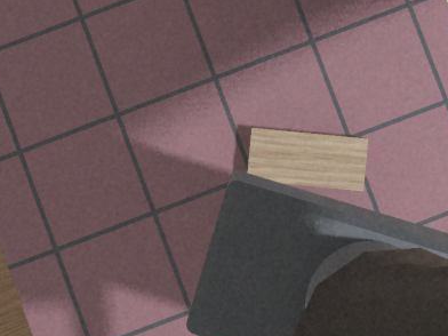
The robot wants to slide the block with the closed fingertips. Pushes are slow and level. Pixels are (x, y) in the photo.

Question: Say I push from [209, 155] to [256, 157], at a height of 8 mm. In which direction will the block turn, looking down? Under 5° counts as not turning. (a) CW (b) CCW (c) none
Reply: c
